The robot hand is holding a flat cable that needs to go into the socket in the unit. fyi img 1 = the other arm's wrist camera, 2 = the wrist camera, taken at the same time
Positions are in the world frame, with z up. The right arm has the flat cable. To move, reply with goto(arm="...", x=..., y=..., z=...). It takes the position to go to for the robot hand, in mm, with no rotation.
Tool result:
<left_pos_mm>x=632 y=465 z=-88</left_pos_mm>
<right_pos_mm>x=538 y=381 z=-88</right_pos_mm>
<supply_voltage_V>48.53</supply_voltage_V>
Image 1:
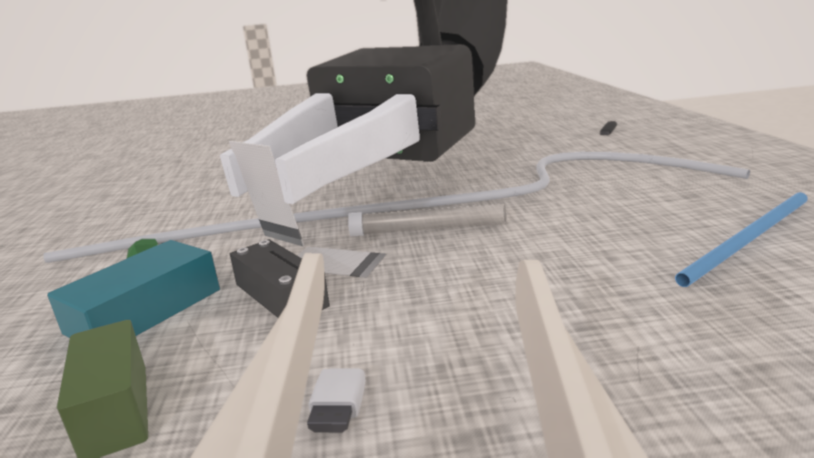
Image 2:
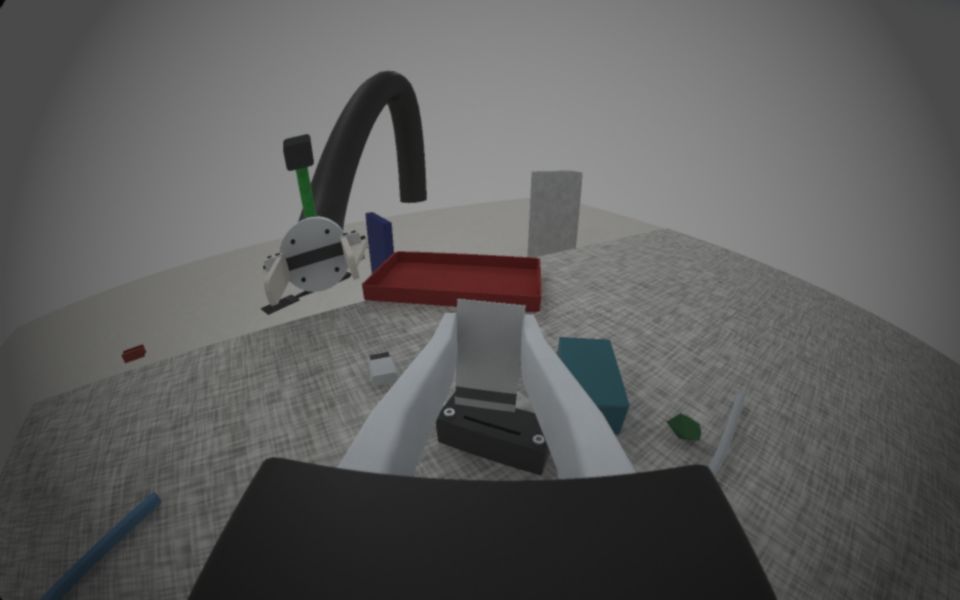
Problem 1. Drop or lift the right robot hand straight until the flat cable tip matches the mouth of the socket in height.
goto(arm="right", x=538, y=381, z=-99)
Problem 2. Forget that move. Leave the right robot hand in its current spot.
goto(arm="right", x=538, y=381, z=-88)
